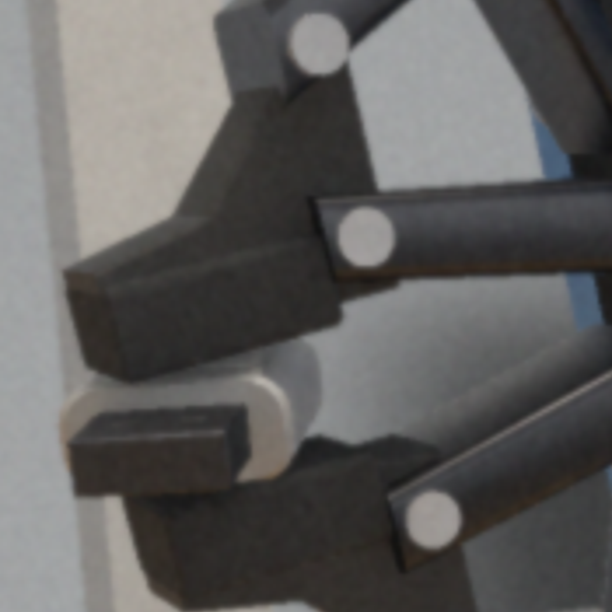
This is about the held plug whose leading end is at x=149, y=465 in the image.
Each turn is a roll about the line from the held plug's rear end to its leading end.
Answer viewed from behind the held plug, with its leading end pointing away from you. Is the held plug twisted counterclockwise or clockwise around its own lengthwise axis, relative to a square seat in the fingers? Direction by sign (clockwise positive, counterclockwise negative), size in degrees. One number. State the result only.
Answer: -9
